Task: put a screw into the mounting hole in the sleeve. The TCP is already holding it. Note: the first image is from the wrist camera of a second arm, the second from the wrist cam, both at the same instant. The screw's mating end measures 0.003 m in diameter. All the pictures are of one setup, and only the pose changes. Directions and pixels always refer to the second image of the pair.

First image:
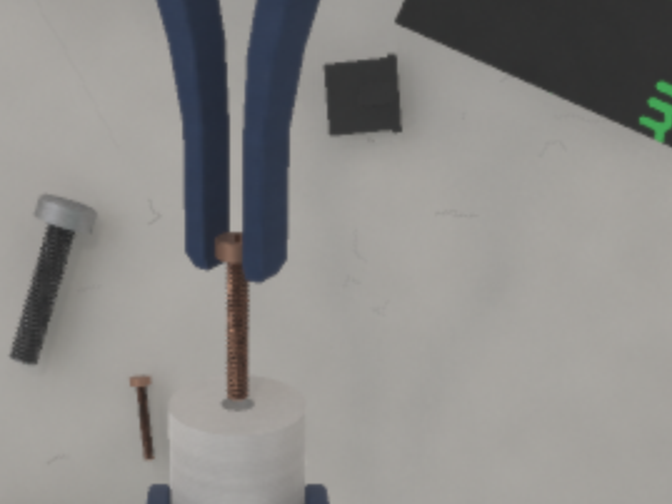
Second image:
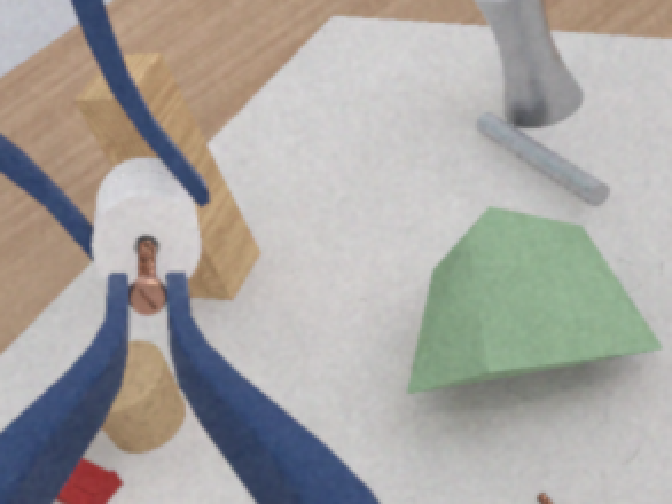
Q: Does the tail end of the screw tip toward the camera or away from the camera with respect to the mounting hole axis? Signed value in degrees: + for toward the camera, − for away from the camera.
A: 0
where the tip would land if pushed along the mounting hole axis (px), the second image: (146, 247)
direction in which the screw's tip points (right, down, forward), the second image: [-0.01, -0.28, 0.96]

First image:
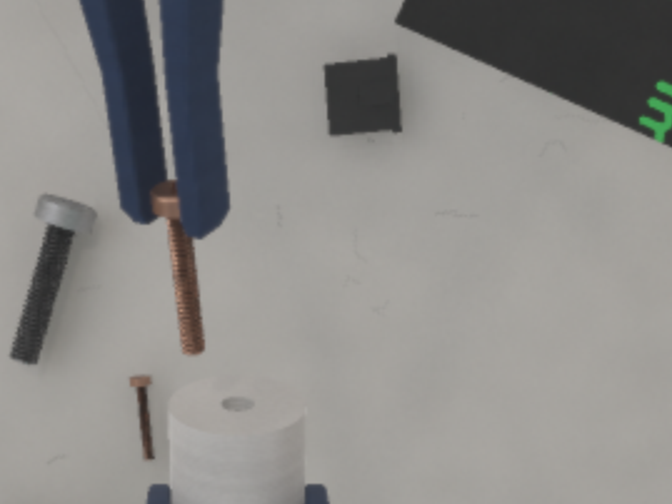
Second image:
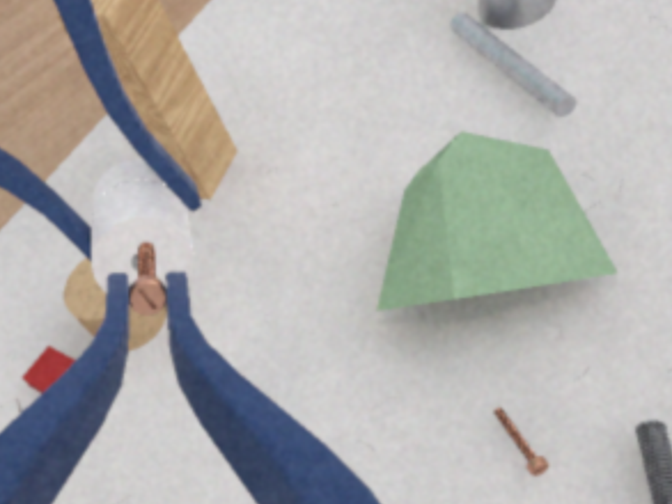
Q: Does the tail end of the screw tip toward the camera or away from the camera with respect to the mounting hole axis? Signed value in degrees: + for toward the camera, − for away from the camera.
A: 10
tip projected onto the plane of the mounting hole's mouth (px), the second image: (144, 218)
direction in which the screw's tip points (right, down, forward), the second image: [-0.01, -0.28, 0.96]
